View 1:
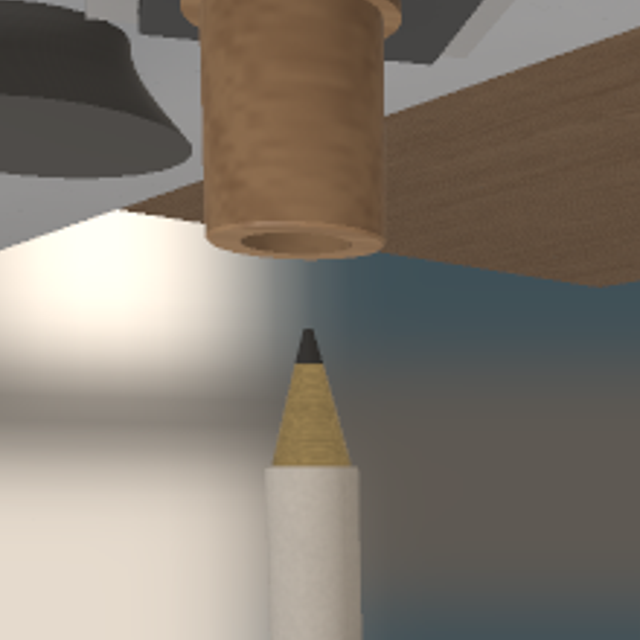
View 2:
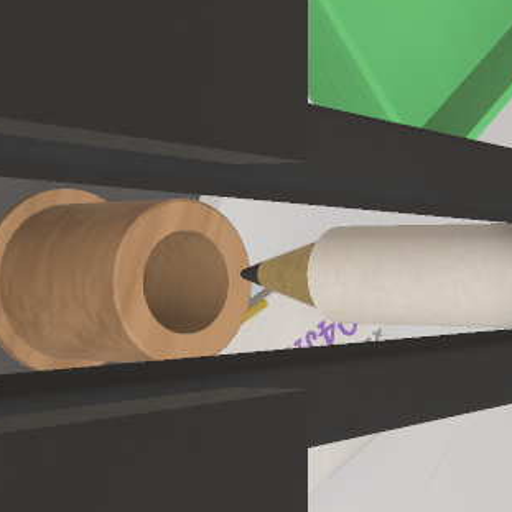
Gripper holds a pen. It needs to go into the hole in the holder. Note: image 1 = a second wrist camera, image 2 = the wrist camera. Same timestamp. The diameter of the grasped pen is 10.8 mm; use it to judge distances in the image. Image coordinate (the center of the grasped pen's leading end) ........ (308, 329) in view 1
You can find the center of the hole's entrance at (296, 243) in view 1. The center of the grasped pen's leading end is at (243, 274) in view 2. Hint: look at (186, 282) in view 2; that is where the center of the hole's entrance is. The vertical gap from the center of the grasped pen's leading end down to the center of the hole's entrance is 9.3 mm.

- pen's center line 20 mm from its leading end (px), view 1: (312, 505)
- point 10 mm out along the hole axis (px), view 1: (297, 334)
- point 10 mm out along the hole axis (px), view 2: (240, 282)
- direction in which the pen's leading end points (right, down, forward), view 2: [-0.81, -0.01, 0.58]
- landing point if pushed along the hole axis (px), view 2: (194, 274)
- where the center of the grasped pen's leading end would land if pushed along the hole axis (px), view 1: (306, 245)
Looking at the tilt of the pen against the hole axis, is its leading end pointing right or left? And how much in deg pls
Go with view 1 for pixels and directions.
1° left
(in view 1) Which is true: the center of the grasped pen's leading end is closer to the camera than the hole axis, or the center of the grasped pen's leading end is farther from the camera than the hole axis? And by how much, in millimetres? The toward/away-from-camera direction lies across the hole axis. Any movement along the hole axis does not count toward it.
0.9 mm farther
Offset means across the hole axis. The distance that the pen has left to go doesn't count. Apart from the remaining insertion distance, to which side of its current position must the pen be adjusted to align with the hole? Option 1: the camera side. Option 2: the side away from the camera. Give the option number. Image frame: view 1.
1
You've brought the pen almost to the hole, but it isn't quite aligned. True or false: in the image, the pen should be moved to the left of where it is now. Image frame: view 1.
True
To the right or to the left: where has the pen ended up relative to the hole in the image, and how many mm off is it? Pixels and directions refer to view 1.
To the right, 1.2 mm
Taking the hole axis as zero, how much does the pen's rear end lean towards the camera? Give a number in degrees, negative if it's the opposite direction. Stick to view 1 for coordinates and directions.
-5
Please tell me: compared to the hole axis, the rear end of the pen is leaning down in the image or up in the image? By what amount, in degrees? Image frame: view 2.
0°
